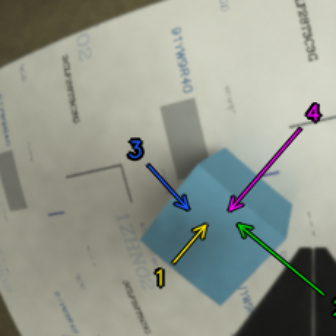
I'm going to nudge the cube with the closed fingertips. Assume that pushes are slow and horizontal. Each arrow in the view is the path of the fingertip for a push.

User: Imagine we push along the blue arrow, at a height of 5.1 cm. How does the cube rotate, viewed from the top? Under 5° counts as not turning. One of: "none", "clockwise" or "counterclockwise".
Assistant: none
